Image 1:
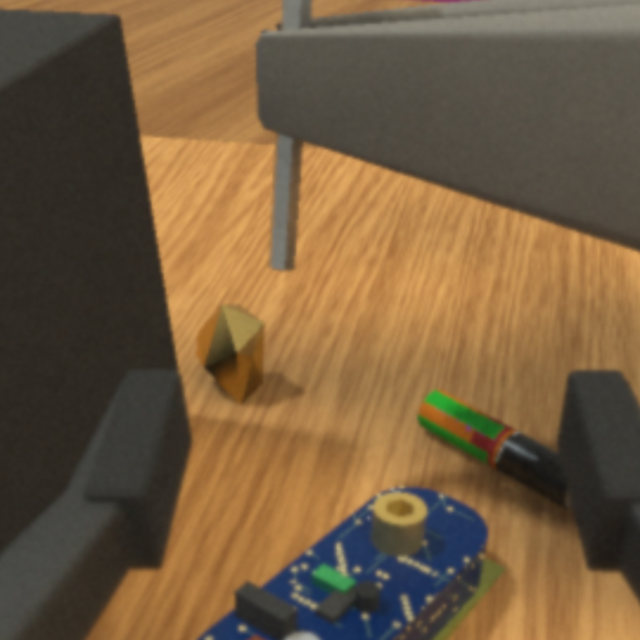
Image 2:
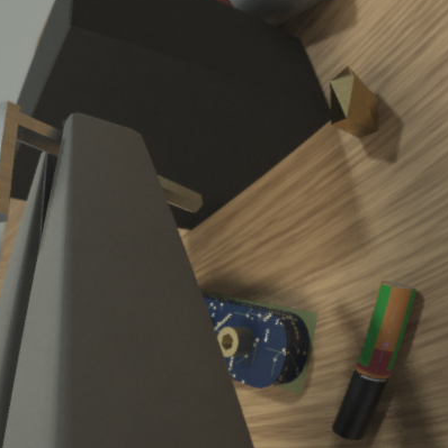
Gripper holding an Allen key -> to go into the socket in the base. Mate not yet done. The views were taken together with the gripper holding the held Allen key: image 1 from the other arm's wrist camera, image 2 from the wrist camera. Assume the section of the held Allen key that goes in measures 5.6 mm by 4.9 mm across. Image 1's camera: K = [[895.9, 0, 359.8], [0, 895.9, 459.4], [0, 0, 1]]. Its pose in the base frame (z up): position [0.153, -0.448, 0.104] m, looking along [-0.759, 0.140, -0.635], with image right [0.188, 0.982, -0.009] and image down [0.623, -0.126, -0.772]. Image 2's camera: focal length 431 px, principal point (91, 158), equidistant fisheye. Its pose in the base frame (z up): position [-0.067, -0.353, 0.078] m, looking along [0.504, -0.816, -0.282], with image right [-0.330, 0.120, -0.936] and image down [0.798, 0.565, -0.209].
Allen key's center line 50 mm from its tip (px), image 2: (33, 133)

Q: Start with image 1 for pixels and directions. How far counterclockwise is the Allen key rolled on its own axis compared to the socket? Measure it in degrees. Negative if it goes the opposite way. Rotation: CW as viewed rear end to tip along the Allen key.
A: 21

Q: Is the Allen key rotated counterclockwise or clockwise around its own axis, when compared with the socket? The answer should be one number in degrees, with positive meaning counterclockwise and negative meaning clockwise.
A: 21
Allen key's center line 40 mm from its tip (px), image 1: (294, 51)
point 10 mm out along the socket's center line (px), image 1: (404, 464)
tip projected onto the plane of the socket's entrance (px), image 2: (275, 220)

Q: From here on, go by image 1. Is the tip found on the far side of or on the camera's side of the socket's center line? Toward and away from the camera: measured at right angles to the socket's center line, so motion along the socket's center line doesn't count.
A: far side
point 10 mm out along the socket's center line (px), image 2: (204, 342)
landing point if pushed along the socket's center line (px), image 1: (280, 408)
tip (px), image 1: (281, 269)

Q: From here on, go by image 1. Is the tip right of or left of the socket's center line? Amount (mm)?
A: left, 26 mm

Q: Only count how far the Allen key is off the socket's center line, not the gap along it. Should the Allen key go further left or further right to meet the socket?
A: right
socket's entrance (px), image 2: (227, 341)
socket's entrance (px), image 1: (400, 508)
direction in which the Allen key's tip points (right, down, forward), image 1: [-0.09, 0.93, 0.36]
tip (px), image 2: (195, 203)
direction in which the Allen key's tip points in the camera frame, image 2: [0.77, 0.34, 0.54]

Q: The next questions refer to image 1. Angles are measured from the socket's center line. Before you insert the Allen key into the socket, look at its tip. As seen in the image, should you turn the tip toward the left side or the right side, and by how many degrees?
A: The right side, 2 degrees

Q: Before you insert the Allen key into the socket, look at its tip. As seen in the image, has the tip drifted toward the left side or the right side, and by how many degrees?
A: The left side, 2 degrees

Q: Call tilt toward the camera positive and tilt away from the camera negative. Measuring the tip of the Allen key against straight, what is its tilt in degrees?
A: +13°

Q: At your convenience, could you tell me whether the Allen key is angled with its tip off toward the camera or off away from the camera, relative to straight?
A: Toward

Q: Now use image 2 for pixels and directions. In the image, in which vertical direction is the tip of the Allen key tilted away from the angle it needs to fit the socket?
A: Down

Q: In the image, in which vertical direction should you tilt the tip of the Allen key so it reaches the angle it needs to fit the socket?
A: Up
